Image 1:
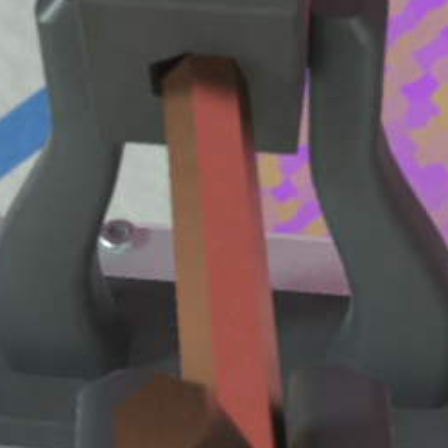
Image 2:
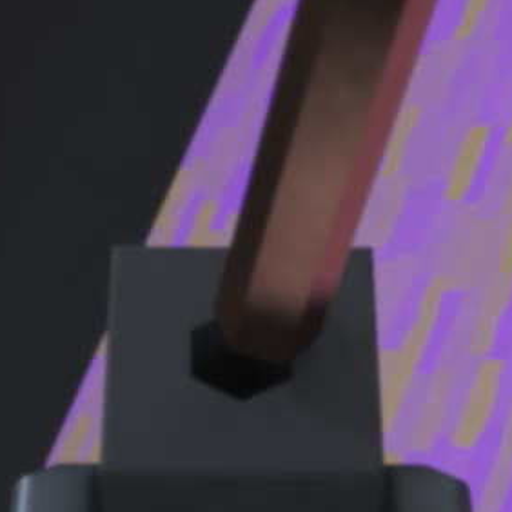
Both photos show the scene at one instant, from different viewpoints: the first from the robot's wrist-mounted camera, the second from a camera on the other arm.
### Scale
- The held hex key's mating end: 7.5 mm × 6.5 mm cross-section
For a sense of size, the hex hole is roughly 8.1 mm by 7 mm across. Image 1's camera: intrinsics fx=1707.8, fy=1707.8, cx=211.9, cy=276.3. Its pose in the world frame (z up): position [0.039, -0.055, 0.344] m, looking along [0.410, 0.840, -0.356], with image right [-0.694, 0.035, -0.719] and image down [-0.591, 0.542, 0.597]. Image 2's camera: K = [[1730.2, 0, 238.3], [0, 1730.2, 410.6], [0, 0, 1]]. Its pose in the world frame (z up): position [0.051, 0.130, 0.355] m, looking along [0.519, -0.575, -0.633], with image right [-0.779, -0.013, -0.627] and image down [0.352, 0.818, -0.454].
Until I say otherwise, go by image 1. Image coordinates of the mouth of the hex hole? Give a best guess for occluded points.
(190, 82)
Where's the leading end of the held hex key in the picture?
(205, 78)
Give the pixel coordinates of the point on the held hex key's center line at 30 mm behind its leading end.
(230, 370)
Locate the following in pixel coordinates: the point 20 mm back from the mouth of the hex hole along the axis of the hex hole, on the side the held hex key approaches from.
(157, 275)
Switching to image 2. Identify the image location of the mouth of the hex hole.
(242, 353)
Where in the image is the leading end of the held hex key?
(264, 328)
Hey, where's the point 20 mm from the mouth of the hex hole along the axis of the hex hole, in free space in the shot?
(243, 146)
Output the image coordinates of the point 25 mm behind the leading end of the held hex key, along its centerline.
(354, 40)
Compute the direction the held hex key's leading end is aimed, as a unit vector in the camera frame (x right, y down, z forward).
[-0.19, 0.62, 0.76]
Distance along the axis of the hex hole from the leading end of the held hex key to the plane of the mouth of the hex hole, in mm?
0.7 mm
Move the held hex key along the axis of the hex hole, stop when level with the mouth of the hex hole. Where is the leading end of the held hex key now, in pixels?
(264, 334)
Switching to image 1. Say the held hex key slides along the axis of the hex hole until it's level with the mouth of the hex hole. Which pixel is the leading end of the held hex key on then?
(206, 71)
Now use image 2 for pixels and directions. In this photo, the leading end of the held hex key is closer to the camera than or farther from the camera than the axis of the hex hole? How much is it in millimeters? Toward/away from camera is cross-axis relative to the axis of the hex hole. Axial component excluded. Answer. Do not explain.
farther, 1.6 mm
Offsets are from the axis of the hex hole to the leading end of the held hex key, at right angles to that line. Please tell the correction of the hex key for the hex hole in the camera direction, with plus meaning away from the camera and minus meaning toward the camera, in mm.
-1.6 mm
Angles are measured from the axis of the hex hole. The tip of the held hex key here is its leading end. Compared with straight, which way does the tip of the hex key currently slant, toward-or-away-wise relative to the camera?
Toward the camera
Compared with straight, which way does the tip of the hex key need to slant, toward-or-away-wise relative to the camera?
Away from the camera
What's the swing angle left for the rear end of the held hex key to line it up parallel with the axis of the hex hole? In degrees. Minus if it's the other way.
11
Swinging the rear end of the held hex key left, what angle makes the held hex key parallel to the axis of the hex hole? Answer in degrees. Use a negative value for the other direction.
11
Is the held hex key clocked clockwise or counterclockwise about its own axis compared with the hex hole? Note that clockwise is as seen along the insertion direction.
counterclockwise
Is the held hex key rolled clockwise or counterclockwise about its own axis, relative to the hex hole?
counterclockwise
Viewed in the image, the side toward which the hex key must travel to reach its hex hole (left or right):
Left
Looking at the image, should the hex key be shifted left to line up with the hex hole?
Yes
